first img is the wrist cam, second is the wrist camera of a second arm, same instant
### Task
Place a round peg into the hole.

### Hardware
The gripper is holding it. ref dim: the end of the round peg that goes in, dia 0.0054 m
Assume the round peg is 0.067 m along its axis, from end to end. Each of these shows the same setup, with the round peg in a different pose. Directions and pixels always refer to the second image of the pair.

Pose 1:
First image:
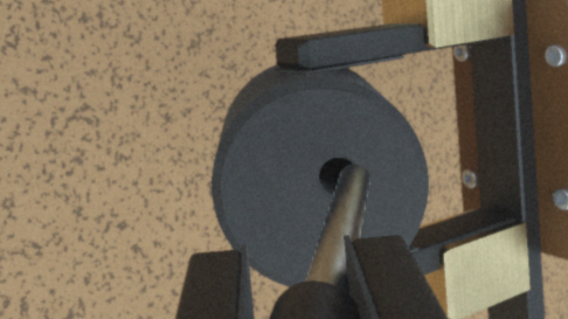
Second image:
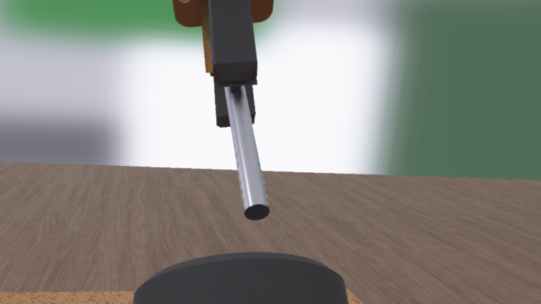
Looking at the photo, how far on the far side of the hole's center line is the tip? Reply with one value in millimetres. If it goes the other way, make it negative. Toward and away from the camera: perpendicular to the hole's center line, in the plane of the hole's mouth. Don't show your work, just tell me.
-1.4

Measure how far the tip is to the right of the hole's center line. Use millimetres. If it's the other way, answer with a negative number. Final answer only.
3.3

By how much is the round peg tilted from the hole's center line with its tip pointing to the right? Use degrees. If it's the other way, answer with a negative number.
3
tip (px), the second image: (257, 212)
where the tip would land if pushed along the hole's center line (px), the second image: (263, 278)
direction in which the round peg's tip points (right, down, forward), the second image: [0.09, 0.76, -0.64]

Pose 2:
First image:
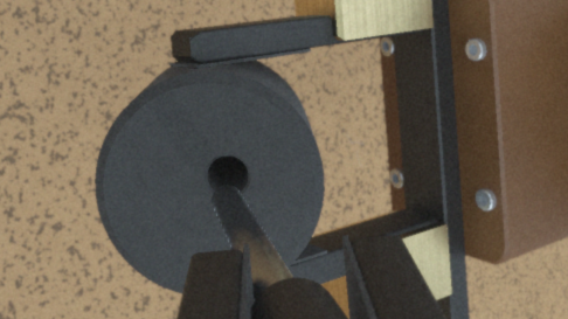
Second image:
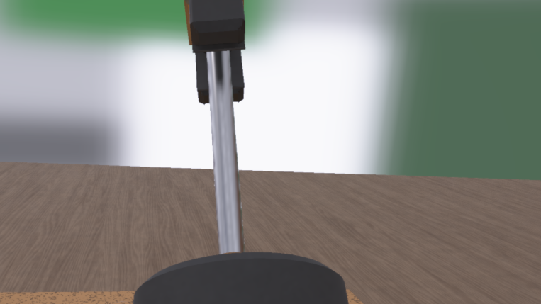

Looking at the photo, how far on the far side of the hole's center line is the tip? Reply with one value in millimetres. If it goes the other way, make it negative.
0.1

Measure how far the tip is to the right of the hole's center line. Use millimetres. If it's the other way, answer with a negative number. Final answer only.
-2.6

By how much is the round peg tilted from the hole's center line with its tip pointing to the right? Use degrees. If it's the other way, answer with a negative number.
0
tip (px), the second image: (232, 254)
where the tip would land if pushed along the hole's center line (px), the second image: (234, 282)
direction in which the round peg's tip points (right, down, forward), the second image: [0.06, 0.95, -0.31]

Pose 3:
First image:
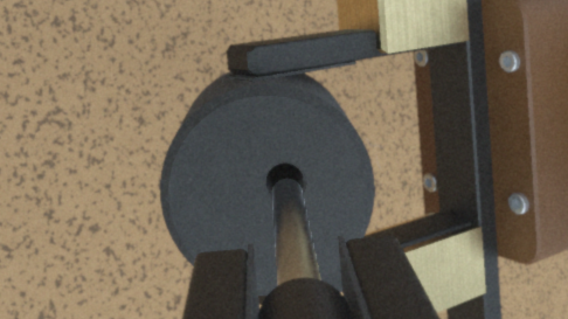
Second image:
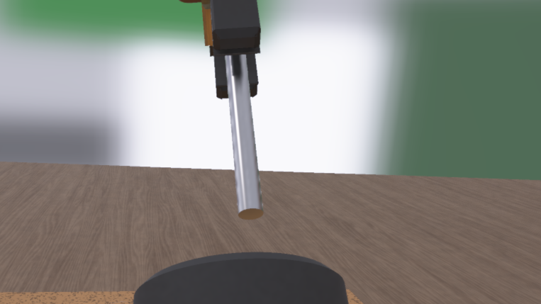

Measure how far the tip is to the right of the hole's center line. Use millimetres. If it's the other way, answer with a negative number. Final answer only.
1.9

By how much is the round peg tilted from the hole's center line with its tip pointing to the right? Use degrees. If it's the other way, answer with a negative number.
0
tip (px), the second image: (250, 214)
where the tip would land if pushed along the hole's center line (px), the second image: (257, 281)
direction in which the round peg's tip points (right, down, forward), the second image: [0.05, 0.88, -0.48]

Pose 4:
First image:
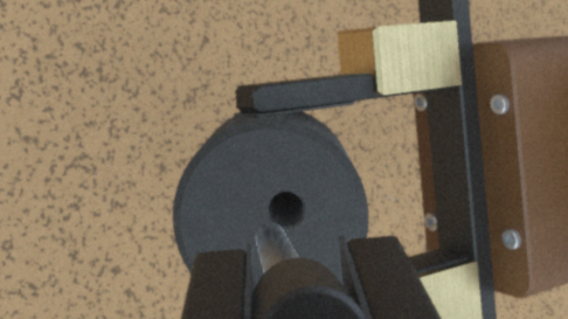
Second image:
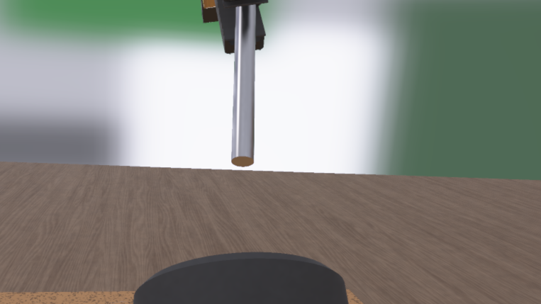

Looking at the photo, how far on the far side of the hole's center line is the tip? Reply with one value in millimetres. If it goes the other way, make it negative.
2.6

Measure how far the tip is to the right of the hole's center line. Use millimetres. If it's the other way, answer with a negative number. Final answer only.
1.3

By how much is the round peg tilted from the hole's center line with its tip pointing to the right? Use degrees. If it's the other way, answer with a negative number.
-6
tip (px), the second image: (242, 161)
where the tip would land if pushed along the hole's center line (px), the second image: (254, 285)
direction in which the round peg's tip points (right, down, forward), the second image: [-0.04, 0.92, -0.39]

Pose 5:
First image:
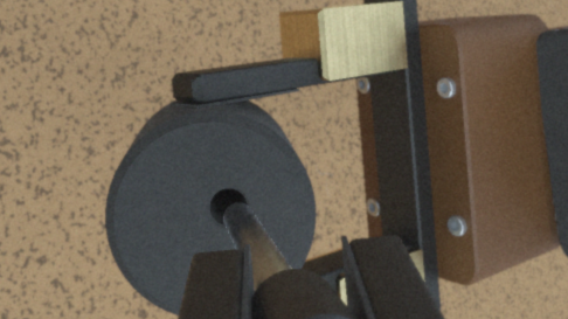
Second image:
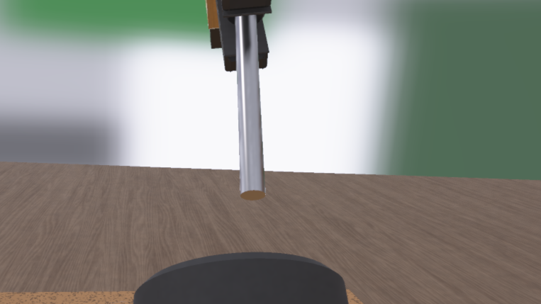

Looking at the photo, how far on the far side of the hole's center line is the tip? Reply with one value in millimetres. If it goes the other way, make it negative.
-1.5

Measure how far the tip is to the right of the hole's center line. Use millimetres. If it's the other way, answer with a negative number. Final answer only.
2.8

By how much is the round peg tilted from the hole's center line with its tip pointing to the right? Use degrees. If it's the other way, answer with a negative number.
-3
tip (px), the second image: (253, 195)
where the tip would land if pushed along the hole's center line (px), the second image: (261, 278)
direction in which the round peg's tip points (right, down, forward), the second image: [0.01, 0.92, -0.40]

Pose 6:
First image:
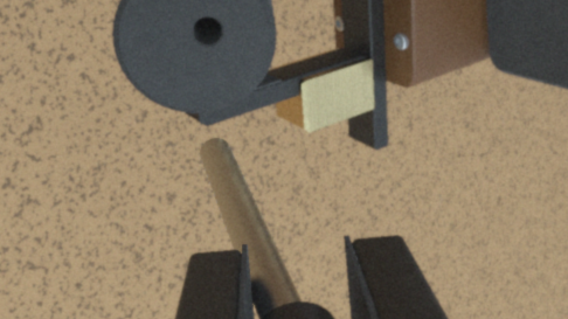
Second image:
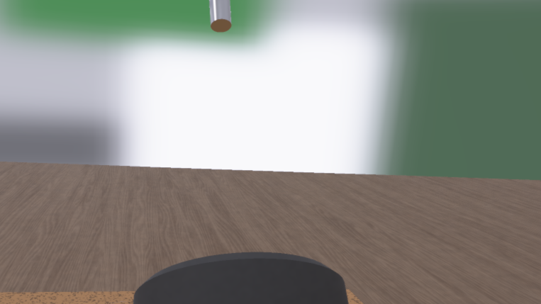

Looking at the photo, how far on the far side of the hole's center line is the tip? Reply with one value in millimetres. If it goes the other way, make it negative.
-4.0

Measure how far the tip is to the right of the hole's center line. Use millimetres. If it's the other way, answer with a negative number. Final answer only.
-1.1

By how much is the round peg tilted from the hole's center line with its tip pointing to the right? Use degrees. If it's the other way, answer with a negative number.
-1
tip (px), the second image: (221, 25)
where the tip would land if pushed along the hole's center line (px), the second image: (241, 275)
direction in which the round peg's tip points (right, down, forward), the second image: [0.05, 0.96, -0.29]
